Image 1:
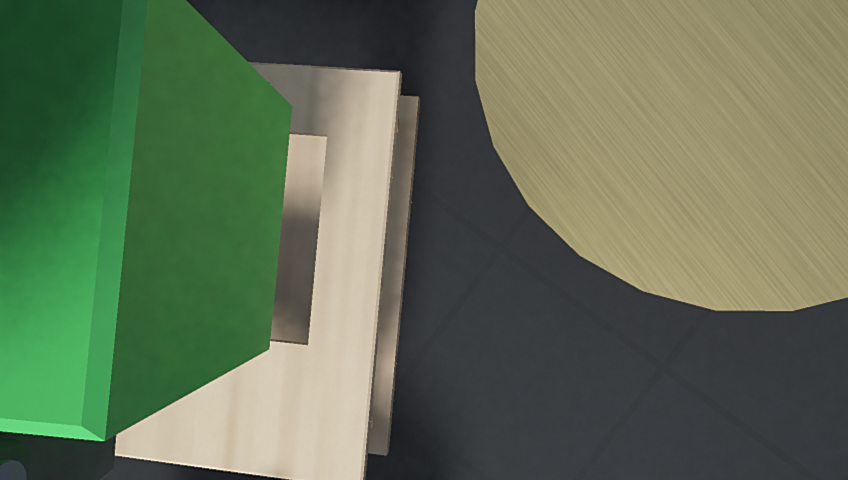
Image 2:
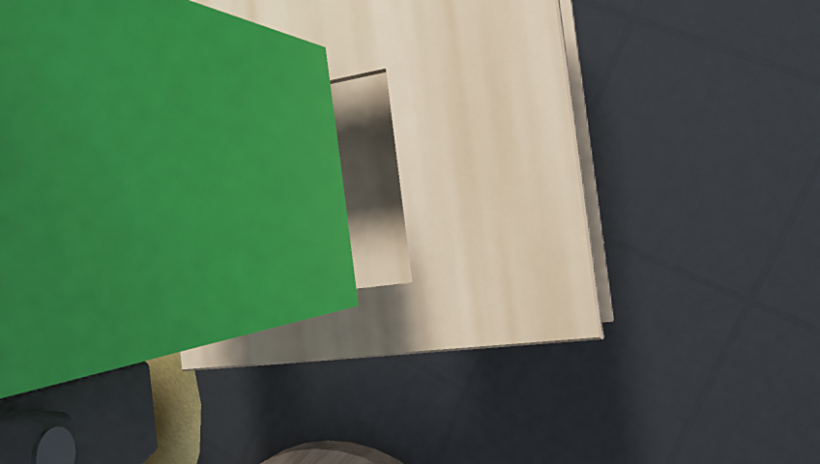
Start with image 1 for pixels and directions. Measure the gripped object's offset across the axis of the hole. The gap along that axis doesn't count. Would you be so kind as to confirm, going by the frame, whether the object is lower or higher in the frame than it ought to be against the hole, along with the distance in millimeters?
Higher, 1.4 mm
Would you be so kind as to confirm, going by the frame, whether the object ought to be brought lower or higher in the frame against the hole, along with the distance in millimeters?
Lower, 1.4 mm
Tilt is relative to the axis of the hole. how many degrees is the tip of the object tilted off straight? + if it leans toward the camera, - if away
-6.8°
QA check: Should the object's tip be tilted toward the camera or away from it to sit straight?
The tip should be tilted 6.8° toward the camera.
